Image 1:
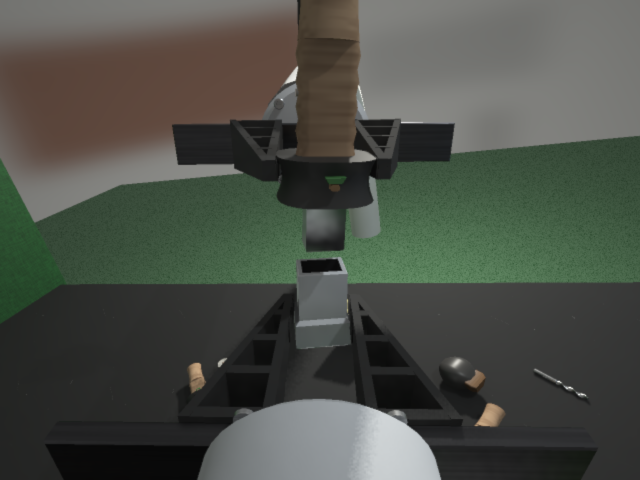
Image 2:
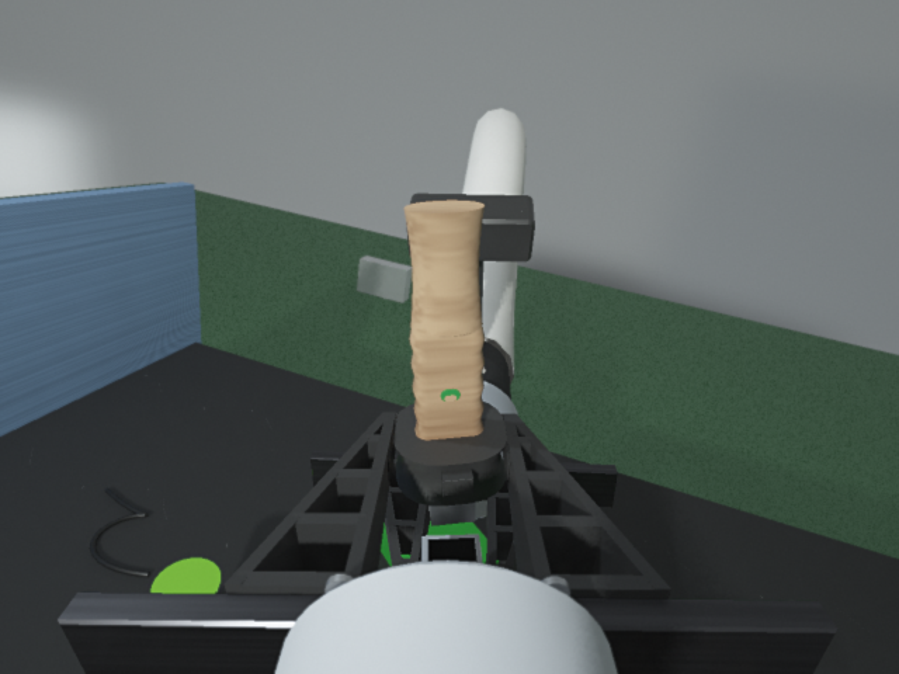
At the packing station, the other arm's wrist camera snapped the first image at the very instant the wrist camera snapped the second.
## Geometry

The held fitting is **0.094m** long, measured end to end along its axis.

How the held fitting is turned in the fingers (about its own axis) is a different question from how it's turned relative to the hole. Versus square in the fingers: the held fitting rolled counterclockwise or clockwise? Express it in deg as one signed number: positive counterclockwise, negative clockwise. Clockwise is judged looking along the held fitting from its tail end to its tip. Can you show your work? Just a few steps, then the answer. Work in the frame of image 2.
Across its tip, its midline runs from (430, 515) to (471, 510)
Square in the fingers, that would run from (430, 513) to (471, 512)
So it's rolled about 7° counterclockwise
Answer: 7
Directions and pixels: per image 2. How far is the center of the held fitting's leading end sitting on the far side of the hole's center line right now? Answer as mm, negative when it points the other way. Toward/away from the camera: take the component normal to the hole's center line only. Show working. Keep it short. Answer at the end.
Image 2: tip at (451, 512), hole at (452, 552)
Image 1: tip at (322, 246), hole at (320, 265)
Let g be the gap along the axis, d the offset away from image 2's camera, and s the offset to the right in image 2
s ≈ -0.4 mm
In image 2 it looks 11.3 mm out along the axis: 0.65 g + 0.76 d = 11.3
In image 1 it looks 6.7 mm out along the axis: 0.9 g - 0.44 d - 0.02 s = 6.7
Solving: g = 10.4 mm, d = 6.0 mm
Answer: 6.0
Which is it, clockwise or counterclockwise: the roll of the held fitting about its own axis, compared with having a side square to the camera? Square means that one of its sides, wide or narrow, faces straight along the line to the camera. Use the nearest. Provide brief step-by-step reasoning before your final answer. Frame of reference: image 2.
Across its tip, its midline runs from (430, 515) to (471, 510)
Square to the camera, that would run from (430, 513) to (471, 512)
So it's rolled about 6° counterclockwise
Answer: counterclockwise
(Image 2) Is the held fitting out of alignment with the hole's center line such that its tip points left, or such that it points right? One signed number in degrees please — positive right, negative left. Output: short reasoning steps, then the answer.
Tip at (451, 512)
50 mm back along its center line: (448, 373)
If it were straight, that would be at (453, 373)
The difference has a component of 5.2 px left
At about 3.78 px/mm, that's 5.2 / 3.78 = 1.4 mm
Its tail end leans asin(1.4 / 50) = 2° that way, so its tip points right
Answer: 2
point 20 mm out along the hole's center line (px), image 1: (320, 215)
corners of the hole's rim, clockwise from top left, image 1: (300, 260), (337, 258), (342, 270), (302, 273)
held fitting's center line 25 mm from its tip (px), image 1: (324, 176)
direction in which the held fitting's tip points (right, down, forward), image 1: [-0.02, 0.93, 0.37]
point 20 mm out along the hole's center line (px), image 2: (452, 504)
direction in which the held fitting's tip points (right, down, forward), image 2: [0.02, 0.89, 0.45]
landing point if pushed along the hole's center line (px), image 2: (451, 537)
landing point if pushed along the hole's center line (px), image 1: (322, 272)
